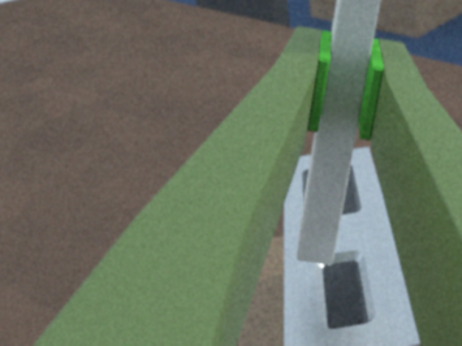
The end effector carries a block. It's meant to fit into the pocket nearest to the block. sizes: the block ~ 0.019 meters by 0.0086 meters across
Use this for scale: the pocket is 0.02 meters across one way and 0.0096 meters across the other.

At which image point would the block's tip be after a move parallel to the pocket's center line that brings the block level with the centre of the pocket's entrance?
(320, 278)
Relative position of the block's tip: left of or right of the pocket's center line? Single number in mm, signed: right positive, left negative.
-5
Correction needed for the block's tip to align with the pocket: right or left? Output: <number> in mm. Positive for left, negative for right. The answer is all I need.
-5
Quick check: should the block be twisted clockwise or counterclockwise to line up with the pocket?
counterclockwise
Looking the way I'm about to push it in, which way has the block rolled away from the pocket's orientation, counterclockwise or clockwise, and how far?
Clockwise, 6°.
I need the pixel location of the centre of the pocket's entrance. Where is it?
(343, 286)
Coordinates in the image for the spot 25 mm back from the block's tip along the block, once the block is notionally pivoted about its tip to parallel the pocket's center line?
(306, 143)
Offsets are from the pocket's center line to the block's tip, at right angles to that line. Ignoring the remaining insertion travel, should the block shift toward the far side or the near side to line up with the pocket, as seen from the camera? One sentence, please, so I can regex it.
It should shift toward the near side.
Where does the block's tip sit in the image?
(316, 236)
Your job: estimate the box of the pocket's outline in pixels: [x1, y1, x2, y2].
[320, 254, 368, 324]
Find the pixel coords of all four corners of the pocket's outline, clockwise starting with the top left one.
(320, 259), (357, 254), (368, 317), (326, 324)
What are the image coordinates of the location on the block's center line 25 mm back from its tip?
(332, 142)
